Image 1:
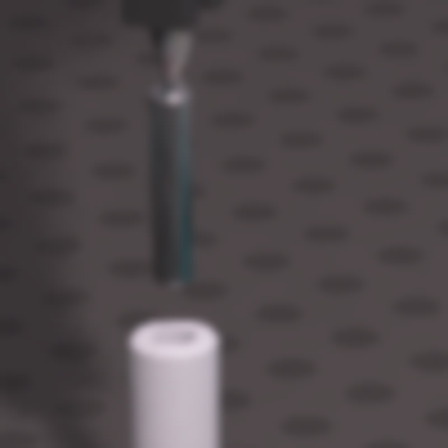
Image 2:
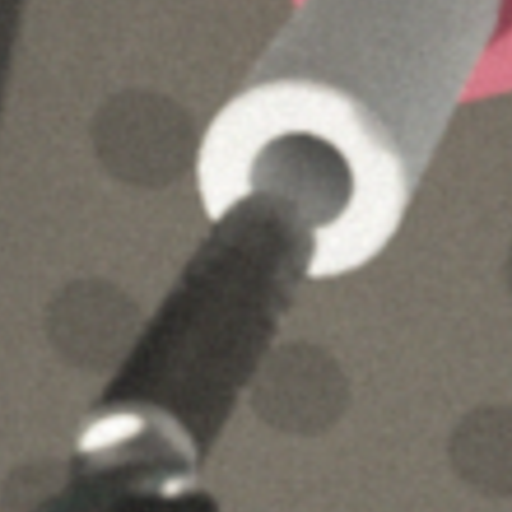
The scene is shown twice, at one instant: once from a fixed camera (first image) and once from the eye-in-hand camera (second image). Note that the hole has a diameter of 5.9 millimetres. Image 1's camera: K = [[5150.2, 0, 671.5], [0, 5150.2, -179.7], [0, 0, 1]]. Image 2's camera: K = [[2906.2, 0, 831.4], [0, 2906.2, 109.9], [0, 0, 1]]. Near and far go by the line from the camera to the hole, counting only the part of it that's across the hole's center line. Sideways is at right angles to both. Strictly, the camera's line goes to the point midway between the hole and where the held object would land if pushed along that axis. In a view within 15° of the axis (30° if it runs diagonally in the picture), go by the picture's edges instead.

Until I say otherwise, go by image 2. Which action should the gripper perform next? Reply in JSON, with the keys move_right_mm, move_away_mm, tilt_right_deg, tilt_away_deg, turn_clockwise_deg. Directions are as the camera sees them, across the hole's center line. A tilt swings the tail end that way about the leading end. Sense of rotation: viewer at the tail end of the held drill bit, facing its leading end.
{"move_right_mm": 0.0, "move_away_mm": 0.0, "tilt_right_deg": 0, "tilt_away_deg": 0, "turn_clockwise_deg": 0}
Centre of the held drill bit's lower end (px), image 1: (172, 280)
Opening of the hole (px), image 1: (173, 337)
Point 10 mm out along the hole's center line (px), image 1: (172, 265)
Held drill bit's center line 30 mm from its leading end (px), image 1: (170, 61)
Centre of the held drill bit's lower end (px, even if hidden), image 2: (268, 236)
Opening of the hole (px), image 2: (301, 181)
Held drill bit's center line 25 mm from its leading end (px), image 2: (137, 452)
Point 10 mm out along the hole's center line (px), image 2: (259, 251)
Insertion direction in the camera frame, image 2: [0.04, -0.33, 0.94]
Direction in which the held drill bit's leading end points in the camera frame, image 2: [0.04, -0.33, 0.94]
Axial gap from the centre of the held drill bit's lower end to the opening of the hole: 0.8 cm
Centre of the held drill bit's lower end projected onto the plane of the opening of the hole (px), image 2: (301, 181)
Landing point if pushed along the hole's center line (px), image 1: (173, 337)
